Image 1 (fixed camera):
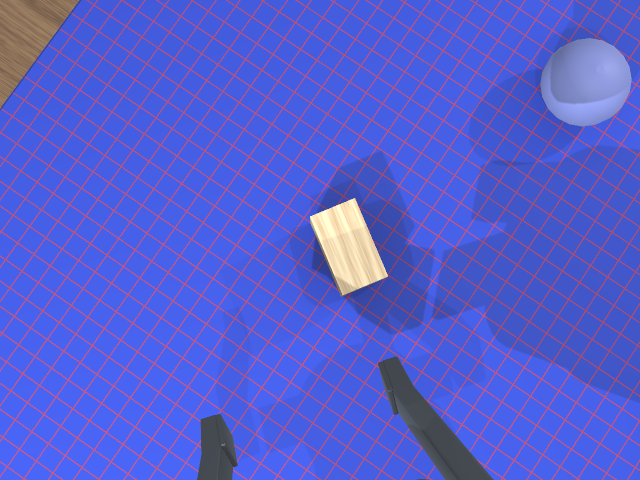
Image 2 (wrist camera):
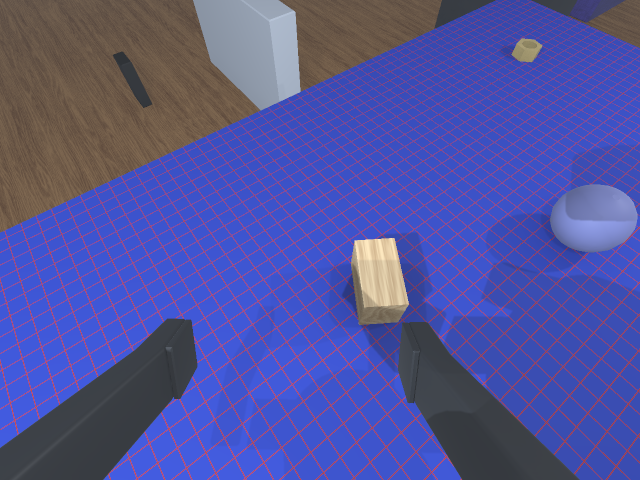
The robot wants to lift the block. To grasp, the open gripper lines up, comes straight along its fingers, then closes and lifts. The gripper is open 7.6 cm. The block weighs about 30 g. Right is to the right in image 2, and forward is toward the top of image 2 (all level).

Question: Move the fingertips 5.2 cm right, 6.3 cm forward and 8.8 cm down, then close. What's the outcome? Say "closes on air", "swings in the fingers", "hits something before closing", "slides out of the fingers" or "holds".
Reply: holds

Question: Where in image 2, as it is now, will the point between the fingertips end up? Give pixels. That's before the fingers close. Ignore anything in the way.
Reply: (383, 283)

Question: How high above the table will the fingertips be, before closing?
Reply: 2.2 cm
